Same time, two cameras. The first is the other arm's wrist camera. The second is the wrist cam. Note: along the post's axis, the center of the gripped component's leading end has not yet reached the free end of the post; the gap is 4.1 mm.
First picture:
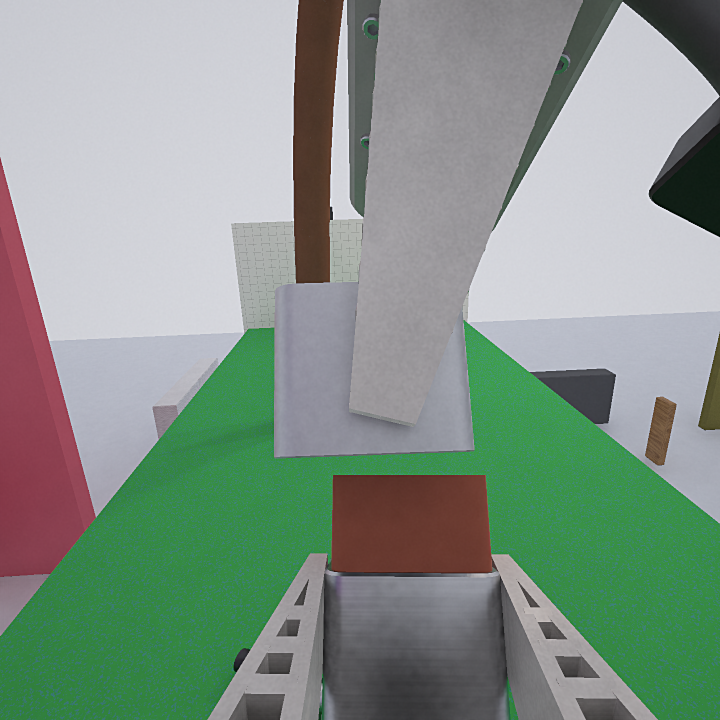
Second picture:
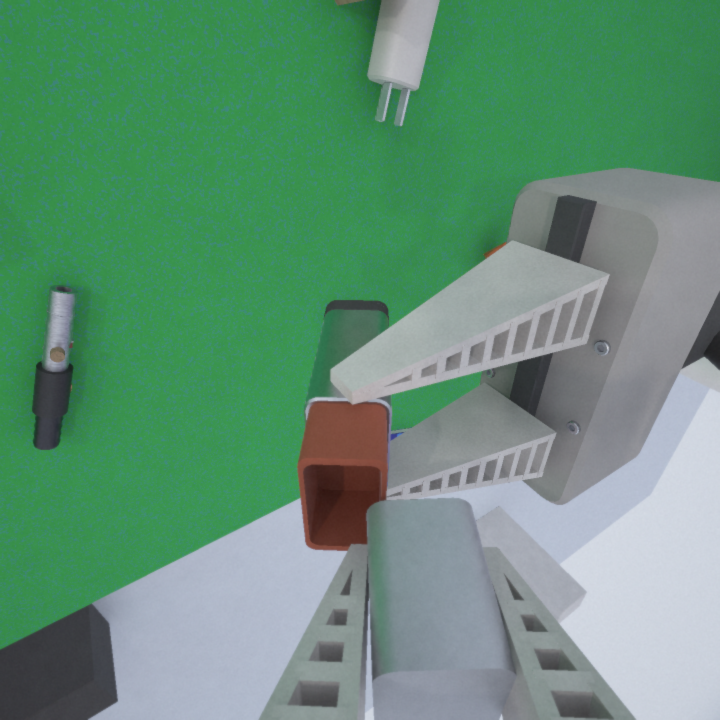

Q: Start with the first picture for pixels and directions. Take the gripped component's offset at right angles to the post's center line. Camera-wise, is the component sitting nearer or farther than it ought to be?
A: nearer
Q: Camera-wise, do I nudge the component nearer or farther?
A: farther
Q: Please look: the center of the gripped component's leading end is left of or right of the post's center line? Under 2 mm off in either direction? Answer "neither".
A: left
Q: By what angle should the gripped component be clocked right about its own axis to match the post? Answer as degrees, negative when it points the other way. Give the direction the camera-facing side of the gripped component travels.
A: -2
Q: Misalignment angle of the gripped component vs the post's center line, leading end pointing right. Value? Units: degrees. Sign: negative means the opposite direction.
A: 2
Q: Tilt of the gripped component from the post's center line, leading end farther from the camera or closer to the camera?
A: farther
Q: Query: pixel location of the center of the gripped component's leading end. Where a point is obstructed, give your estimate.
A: (372, 454)
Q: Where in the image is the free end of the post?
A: (406, 475)
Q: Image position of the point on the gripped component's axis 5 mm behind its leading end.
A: (371, 430)
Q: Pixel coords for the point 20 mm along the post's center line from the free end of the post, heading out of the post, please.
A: (404, 394)
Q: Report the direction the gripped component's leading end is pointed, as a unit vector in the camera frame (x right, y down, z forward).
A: [0.03, 0.98, -0.20]
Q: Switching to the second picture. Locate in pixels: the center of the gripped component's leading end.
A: (416, 546)
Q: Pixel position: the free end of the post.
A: (343, 508)
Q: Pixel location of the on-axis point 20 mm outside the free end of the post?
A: (336, 588)
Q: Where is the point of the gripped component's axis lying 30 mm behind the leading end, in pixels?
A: (435, 691)
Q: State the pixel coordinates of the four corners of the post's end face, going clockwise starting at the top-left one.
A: (296, 457), (388, 460), (383, 552), (306, 549)
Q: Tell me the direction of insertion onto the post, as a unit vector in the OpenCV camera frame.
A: [0.04, -0.55, 0.84]
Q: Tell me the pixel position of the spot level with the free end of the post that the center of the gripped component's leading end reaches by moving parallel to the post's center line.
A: (415, 532)
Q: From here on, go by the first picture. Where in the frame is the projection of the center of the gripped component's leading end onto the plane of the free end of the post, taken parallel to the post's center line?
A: (372, 475)
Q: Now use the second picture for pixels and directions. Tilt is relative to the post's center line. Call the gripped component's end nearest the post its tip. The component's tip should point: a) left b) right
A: b
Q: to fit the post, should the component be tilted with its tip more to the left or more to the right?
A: right
